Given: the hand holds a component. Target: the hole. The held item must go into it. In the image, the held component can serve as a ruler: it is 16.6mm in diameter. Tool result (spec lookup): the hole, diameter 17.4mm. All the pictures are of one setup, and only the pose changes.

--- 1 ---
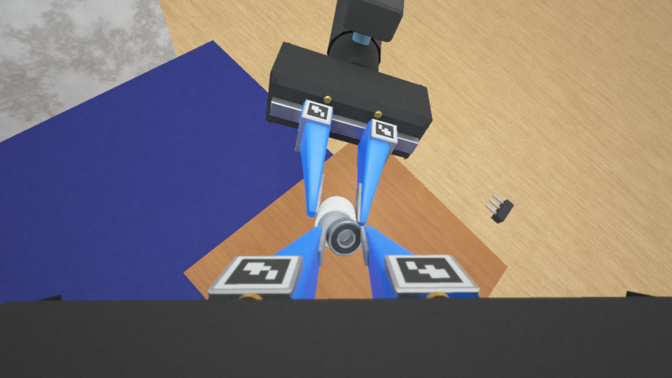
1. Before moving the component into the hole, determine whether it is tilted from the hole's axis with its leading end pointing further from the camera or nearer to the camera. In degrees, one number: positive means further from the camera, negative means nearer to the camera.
-1

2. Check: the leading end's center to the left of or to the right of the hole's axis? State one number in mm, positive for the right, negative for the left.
3.7

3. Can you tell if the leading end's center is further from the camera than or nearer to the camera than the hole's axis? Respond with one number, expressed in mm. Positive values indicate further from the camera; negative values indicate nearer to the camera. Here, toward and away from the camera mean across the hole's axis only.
1.2
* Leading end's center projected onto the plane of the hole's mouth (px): (343, 231)
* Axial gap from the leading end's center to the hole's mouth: 4.9 mm

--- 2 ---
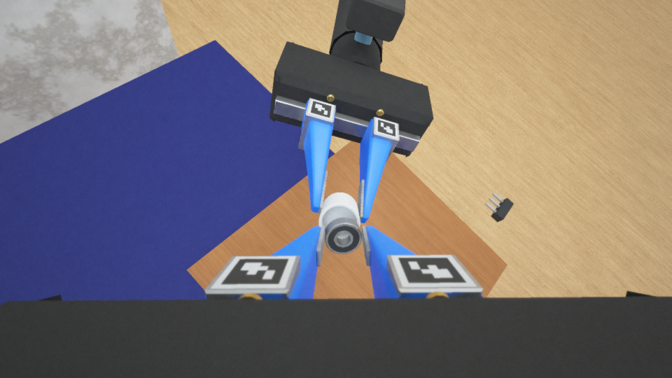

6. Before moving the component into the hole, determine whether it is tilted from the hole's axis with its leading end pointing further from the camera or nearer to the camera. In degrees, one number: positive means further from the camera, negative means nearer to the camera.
-12

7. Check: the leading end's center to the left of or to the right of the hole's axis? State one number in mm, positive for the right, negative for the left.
1.5

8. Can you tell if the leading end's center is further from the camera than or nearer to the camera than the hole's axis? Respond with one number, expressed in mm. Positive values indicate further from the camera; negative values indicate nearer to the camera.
1.8
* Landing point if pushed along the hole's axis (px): (342, 226)
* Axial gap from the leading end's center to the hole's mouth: 8.6 mm
